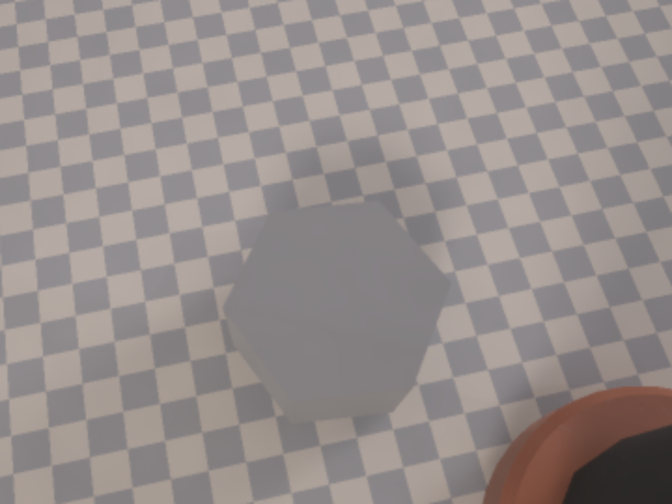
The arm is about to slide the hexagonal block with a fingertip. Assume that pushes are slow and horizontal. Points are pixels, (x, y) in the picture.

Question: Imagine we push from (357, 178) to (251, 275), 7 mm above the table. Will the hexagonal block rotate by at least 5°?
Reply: Yes
